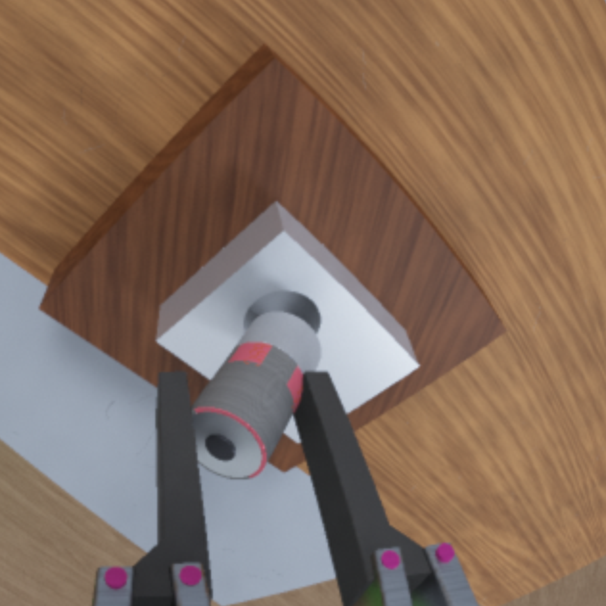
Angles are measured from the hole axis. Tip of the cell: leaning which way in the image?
Right
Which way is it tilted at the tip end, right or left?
right
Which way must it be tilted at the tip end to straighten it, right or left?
left
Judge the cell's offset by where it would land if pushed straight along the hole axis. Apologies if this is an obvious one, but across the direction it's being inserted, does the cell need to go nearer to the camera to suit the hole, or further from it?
nearer
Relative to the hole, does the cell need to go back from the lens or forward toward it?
Forward toward the lens, 2.5 mm.
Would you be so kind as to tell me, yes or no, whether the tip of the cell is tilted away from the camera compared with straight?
Yes
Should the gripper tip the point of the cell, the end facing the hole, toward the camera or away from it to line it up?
Toward the camera
